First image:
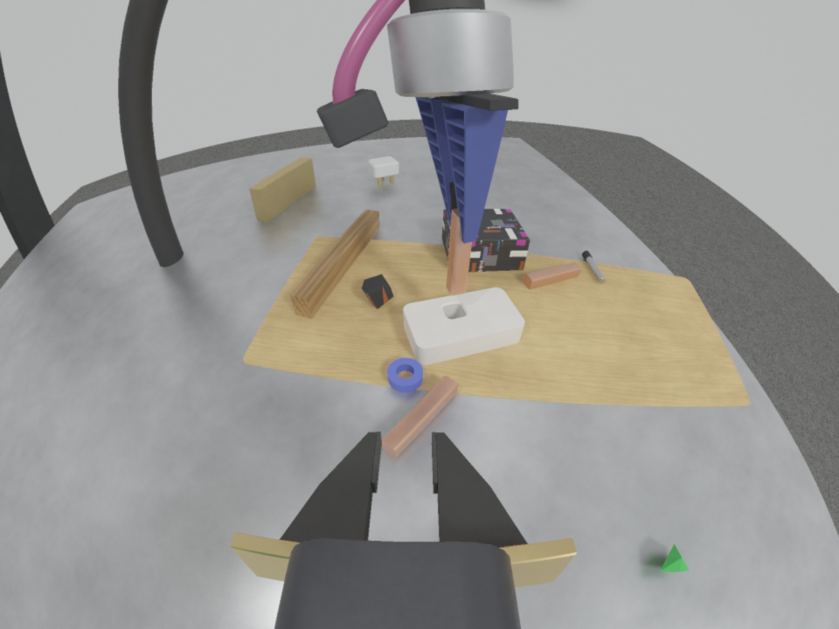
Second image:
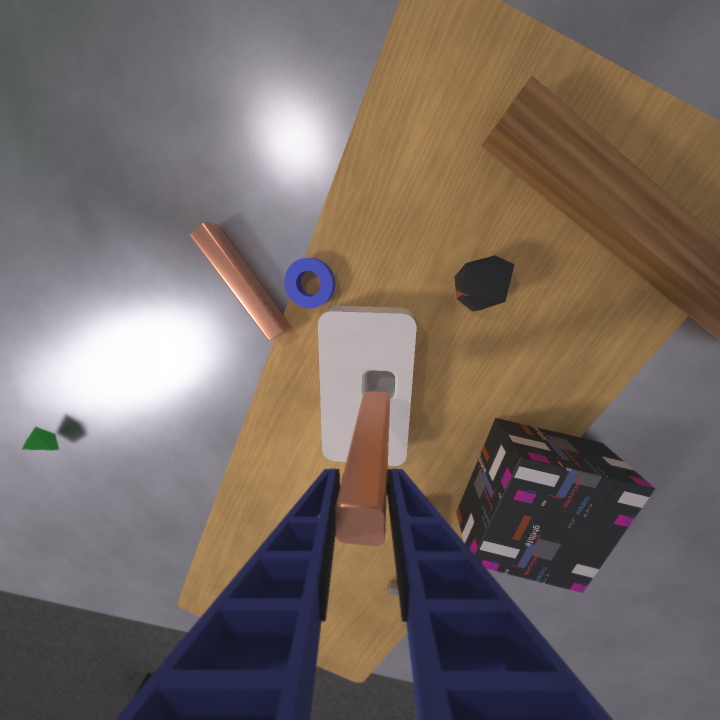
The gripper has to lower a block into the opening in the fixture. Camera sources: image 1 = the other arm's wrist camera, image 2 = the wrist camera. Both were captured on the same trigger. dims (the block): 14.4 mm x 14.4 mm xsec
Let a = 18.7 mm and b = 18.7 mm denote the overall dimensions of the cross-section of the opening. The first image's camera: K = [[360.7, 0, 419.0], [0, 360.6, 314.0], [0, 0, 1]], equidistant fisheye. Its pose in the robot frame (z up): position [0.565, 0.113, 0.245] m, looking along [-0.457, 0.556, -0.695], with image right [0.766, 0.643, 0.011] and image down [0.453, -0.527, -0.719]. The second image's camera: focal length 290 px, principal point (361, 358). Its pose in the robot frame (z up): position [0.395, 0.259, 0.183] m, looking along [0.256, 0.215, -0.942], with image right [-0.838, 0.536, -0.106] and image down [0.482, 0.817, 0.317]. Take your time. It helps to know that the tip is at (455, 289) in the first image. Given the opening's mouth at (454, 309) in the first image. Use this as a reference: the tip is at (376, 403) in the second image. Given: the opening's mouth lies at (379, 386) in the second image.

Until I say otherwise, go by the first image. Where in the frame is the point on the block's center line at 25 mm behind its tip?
(458, 266)
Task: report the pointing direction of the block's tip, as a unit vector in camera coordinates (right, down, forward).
[-0.01, 0.72, 0.70]
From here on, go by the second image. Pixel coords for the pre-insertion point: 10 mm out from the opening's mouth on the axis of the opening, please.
(378, 393)
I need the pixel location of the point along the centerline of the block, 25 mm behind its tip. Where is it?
(372, 430)
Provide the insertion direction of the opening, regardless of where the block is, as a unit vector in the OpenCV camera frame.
[0.11, -0.32, 0.94]
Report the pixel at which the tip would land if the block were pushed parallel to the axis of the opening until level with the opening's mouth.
(378, 384)
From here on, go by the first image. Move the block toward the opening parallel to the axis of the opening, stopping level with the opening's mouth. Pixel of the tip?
(453, 310)
